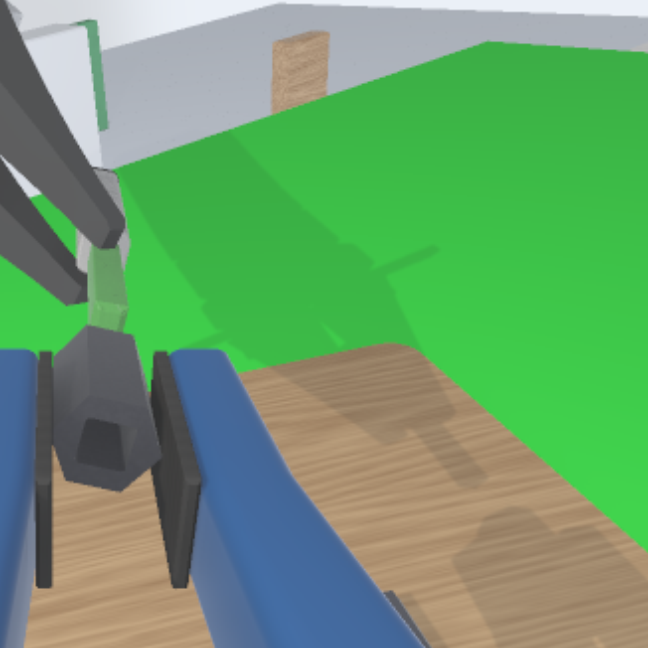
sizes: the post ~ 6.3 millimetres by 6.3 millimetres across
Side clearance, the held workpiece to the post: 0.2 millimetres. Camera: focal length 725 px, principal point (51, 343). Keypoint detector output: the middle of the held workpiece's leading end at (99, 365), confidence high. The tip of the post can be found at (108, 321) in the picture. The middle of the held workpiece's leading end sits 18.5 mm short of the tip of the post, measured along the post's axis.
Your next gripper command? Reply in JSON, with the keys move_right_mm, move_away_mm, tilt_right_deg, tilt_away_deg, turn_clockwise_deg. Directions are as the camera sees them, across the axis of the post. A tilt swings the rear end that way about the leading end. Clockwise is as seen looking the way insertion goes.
{"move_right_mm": 2.0, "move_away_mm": 0.8, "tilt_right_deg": -1, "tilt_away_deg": 3, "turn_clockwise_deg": -3}
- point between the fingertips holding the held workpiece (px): (100, 398)
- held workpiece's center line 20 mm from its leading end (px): (104, 428)
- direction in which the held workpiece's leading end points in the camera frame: [0.03, -0.39, 0.92]
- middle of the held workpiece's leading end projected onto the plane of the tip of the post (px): (97, 318)
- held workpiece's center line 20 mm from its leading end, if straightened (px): (103, 435)
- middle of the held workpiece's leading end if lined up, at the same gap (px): (112, 369)
